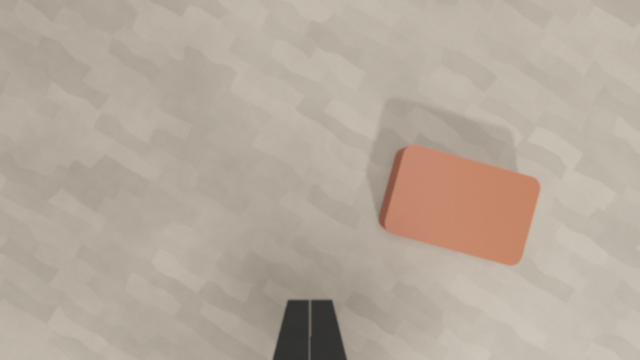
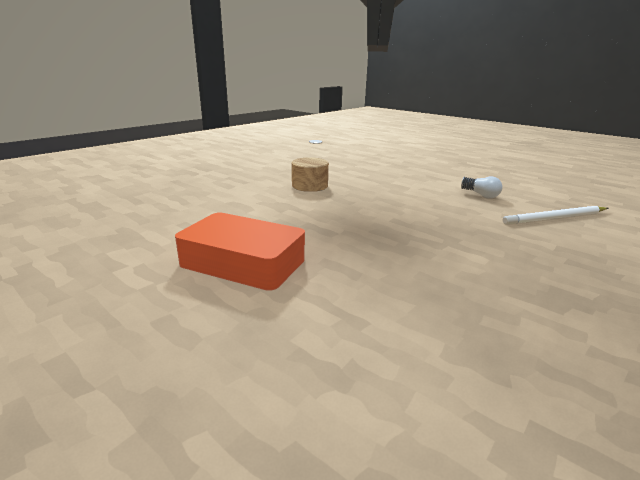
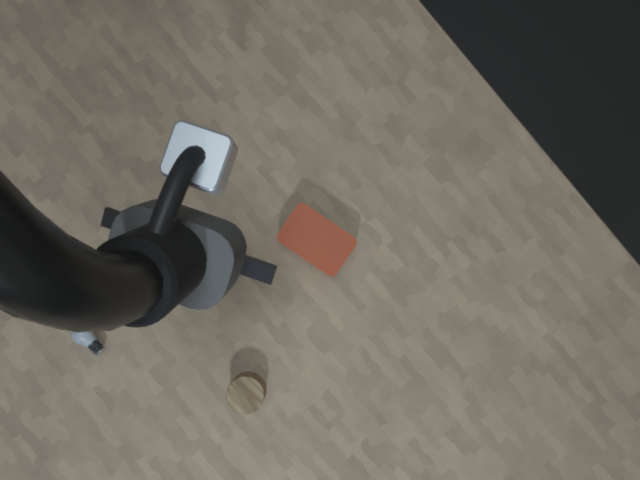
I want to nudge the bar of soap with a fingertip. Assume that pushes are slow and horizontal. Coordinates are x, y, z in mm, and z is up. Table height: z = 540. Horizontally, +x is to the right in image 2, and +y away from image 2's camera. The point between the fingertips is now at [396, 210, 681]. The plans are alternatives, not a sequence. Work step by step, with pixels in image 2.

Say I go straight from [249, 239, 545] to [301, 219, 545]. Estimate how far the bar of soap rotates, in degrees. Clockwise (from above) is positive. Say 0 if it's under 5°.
Center of mass: [242, 247]
Path: [177, 231] to [237, 243]
Looking along the push, its line passes 16 mm left of the center of mass.
Pushing on the left turns it clockwise.
Answer: 19

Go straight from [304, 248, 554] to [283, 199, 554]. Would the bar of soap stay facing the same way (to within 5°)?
Center of mass: [242, 247]
Path: [246, 217] to [205, 243]
Looking along the push, its line passes 24 mm right of the center of mass.
Pushing on the right turns it counterclockwise.
Answer: No

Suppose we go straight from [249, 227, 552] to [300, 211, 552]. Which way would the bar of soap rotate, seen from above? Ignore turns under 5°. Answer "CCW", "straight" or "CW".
Center of mass: [242, 247]
Path: [170, 228] to [232, 238]
Looking along the push, its line passes 9 mm left of the center of mass.
Pushing on the left turns it clockwise.
Answer: CW
